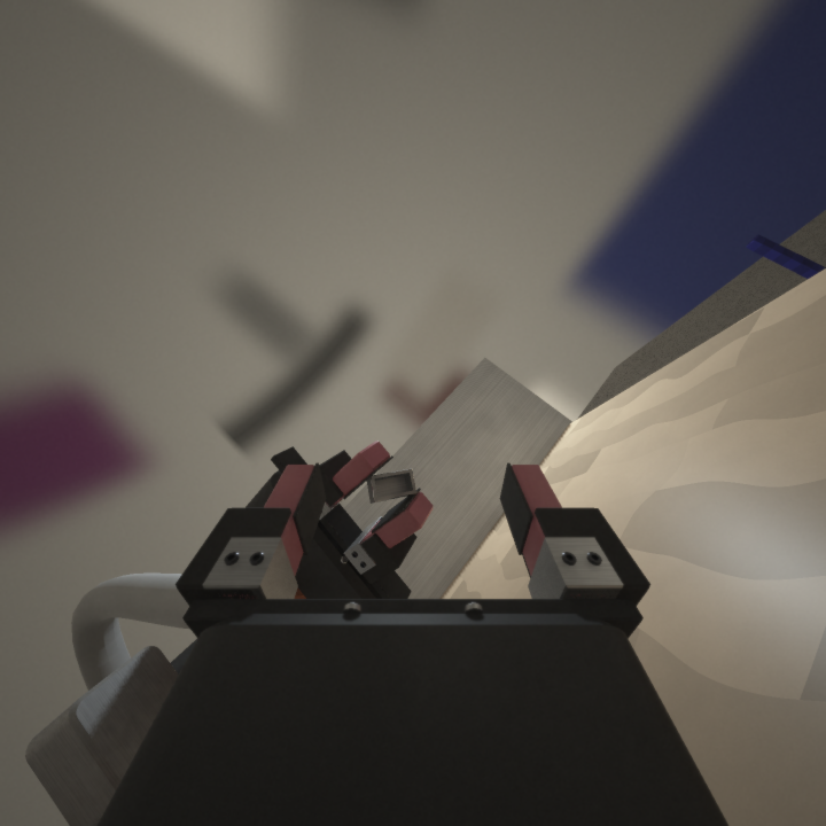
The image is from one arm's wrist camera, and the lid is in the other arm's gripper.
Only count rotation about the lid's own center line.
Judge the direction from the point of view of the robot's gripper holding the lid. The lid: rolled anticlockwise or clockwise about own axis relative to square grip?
Anticlockwise
